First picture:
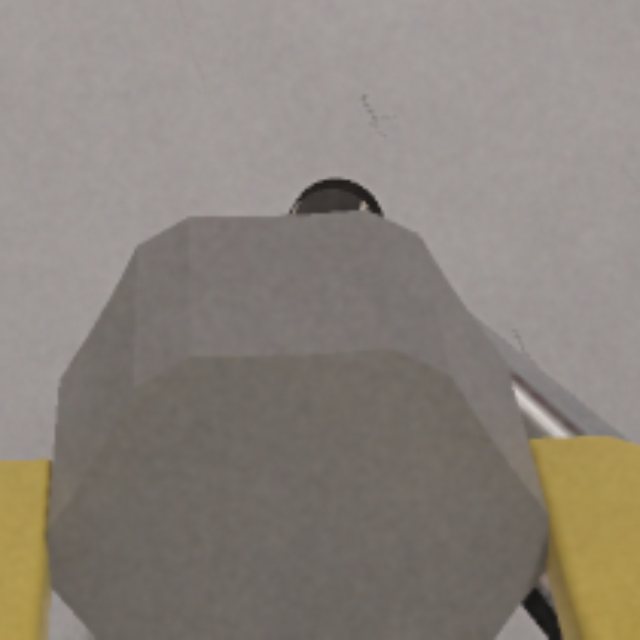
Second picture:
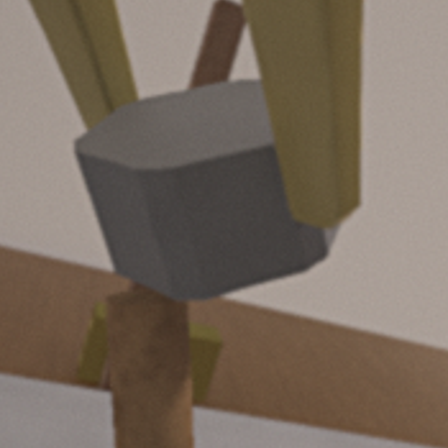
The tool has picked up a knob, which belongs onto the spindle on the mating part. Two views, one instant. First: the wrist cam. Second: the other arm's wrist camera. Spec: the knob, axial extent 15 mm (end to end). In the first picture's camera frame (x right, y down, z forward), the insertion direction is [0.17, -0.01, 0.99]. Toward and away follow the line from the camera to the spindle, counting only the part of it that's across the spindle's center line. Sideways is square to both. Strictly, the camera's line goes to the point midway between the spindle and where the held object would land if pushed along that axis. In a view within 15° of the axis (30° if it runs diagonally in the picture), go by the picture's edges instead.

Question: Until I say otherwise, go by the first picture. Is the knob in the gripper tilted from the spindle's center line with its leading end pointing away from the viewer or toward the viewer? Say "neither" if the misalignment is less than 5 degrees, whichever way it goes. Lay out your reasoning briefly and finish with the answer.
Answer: Leading end at (282, 393)
10 mm back along its center line: (292, 494)
If it were straight, that would be at (264, 438)
The difference has a component of 43.1 px away from the viewer
At about 17.1 px/mm, that's 43.1 / 17.1 = 2.5 mm
Its rear end leans asin(2.5 / 10) = 14° that way, so its leading end points toward the viewer
Answer: Toward
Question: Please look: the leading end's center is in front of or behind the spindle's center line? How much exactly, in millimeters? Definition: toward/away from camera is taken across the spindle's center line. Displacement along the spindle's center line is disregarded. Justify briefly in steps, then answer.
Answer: The first picture: leading end at (282, 393), spindle at (219, 501)
The second picture: leading end at (234, 237), spindle at (146, 296)
Let g be the gap along the axis, d the offset away from the first picture's camera, and s the offset to the right in the first picture
s ≈ 1.1 mm
In the first picture it looks -7.5 mm out along the axis: 0.33 g + 0.94 d - 0.01 s = -7.5
In the second picture it looks 6.3 mm out along the axis: 0.98 g - 0.03 d - 0.19 s = 6.3
Solving: g = 6.3 mm, d = -10.2 mm
Answer: In front, 10.2 mm
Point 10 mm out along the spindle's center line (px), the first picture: (197, 553)
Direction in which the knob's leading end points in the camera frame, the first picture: [0.01, -0.35, 0.94]
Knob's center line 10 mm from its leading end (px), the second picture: (215, 160)
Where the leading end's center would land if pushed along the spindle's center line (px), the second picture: (236, 289)
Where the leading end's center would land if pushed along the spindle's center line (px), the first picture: (292, 367)
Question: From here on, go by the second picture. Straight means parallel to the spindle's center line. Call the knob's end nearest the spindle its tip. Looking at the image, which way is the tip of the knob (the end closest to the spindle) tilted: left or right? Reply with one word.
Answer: right
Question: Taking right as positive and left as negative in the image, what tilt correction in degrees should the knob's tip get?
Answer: -11°
